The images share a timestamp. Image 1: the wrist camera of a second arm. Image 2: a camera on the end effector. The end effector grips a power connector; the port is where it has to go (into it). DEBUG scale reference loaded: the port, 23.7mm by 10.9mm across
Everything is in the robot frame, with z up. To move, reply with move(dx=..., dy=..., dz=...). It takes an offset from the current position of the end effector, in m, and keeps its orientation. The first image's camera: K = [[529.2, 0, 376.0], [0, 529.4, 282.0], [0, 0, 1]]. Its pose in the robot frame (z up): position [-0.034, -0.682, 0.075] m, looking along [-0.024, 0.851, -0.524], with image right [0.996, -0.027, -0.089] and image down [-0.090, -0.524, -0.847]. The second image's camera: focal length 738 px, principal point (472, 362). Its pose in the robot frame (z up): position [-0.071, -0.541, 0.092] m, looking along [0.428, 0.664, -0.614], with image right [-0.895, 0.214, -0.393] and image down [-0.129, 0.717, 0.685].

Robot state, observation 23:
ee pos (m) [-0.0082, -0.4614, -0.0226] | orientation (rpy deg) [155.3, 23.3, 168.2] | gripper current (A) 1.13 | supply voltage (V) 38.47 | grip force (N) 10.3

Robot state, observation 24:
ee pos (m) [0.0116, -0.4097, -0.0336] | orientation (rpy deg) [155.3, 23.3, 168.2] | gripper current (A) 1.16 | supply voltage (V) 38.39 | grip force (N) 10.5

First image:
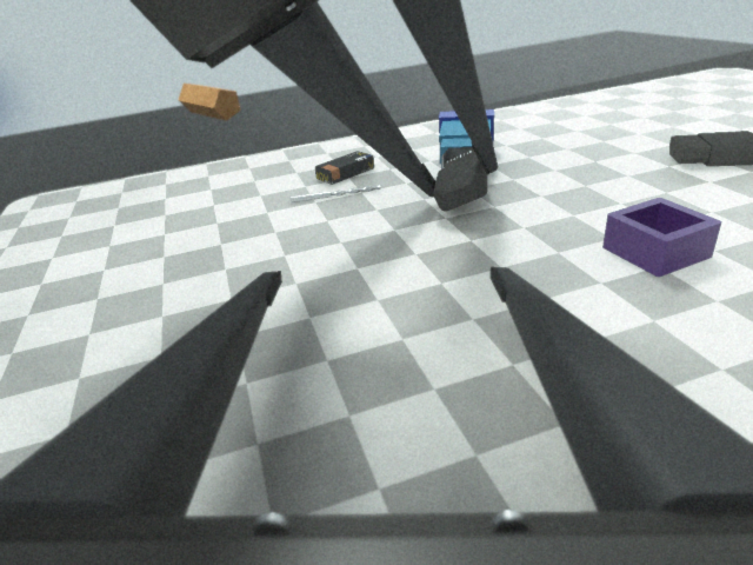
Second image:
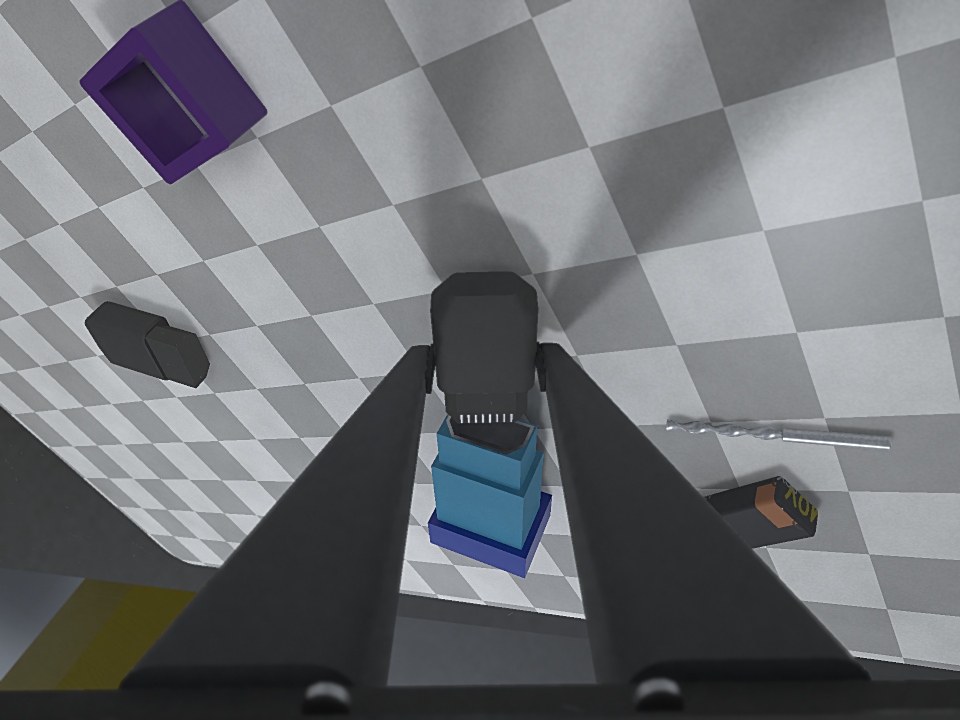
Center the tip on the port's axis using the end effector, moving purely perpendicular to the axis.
move(dx=-0.0001, dy=0.0000, dz=0.0000)
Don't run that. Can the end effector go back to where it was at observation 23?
move(dx=-0.0198, dy=-0.0517, dz=0.0110)
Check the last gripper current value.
1.16 A
